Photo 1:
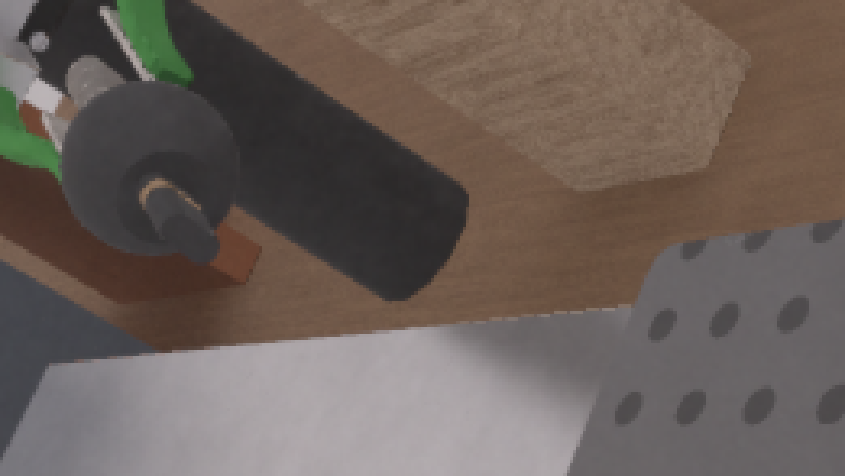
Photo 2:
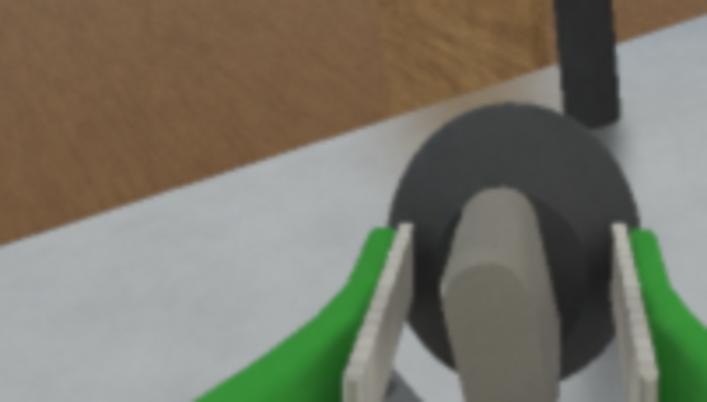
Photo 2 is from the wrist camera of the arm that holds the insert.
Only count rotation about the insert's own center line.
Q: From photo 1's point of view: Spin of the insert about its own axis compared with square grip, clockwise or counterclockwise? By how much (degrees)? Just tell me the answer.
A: Clockwise, 14°
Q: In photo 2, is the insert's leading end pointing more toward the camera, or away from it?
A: Away
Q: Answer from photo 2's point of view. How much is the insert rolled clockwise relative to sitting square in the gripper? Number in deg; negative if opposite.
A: -14
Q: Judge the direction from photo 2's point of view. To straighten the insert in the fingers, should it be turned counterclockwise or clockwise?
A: Clockwise
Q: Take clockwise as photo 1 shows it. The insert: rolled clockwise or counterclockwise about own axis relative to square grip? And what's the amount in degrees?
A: Clockwise, 14°
